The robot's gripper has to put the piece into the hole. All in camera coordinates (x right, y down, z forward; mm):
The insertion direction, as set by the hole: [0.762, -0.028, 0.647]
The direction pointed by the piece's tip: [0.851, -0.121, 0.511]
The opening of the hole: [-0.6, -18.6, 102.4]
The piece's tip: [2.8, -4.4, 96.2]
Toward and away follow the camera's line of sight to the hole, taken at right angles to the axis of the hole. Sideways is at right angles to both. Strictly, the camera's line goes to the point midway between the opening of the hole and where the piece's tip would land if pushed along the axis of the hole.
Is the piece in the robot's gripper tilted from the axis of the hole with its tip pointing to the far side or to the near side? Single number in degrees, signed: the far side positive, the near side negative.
-9
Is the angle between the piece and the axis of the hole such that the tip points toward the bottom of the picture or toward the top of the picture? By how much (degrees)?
7° up
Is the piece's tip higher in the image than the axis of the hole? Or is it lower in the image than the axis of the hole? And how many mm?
13.1 mm lower
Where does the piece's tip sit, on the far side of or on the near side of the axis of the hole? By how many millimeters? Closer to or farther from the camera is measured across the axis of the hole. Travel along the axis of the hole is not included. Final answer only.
8.7 mm to the near side
